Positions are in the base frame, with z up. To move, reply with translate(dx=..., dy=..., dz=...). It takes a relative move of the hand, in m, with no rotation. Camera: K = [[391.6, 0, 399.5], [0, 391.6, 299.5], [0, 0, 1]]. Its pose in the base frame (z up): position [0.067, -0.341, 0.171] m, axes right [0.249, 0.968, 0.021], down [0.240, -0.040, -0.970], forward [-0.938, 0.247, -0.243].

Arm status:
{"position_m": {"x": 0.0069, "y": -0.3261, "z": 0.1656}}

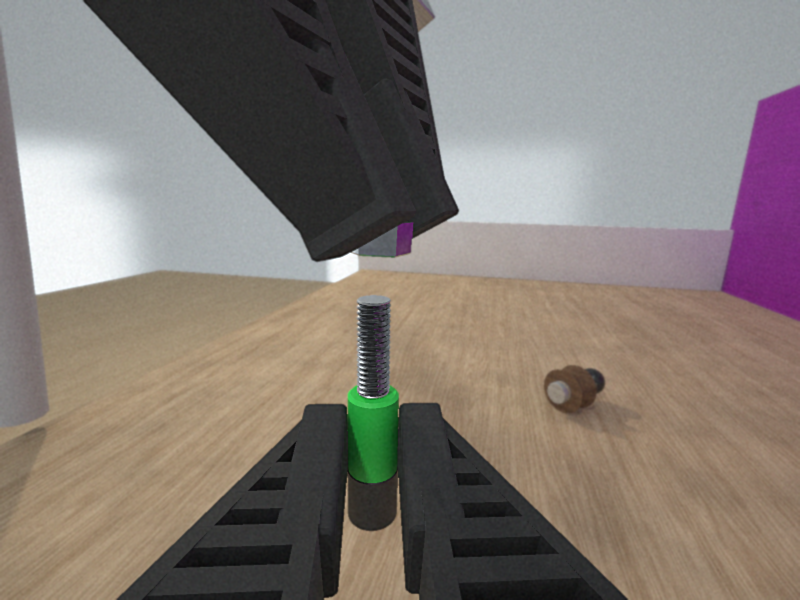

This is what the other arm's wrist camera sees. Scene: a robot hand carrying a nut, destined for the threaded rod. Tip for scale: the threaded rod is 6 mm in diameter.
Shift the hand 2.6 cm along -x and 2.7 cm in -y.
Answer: translate(dx=-0.0260, dy=-0.0270, dz=0.0000)
